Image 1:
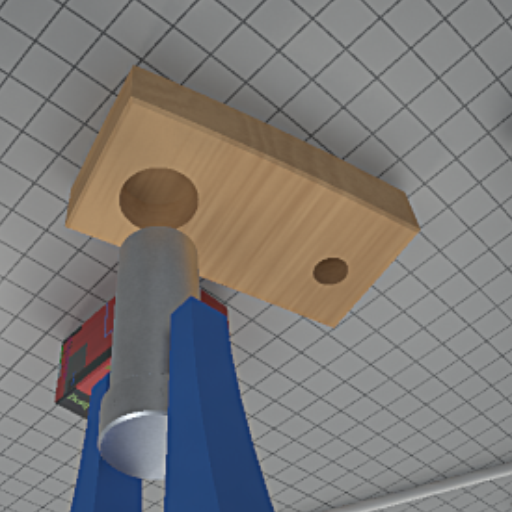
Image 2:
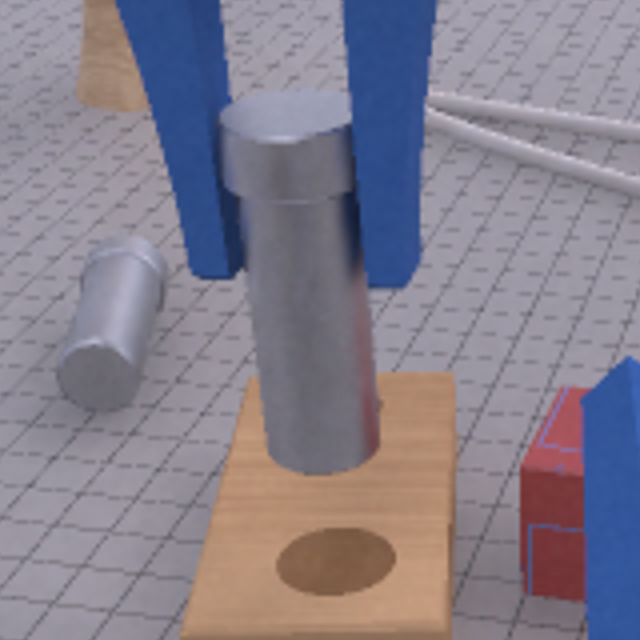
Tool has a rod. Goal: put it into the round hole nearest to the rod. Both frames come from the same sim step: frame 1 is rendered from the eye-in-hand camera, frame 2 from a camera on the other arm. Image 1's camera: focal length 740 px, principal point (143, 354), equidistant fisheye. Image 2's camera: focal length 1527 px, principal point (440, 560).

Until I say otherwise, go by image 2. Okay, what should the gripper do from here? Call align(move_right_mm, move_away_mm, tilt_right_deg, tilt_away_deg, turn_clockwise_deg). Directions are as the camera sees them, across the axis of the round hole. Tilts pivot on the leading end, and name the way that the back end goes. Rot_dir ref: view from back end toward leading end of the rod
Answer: align(0.0, 0.0, 0, 0, 0)
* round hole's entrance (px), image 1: (158, 200)
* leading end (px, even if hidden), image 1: (158, 254)
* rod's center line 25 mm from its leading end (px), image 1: (157, 335)
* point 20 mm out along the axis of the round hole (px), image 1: (158, 252)
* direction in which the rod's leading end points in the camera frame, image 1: [0.02, -0.73, 0.68]
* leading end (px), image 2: (324, 449)
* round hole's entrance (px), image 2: (336, 560)
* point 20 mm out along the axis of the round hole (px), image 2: (325, 454)
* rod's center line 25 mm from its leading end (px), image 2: (309, 300)
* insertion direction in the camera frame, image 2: [0.04, 0.82, 0.57]
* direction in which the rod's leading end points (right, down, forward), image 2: [0.04, 0.82, 0.57]
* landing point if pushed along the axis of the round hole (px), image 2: (336, 560)
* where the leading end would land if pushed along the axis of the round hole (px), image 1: (158, 200)
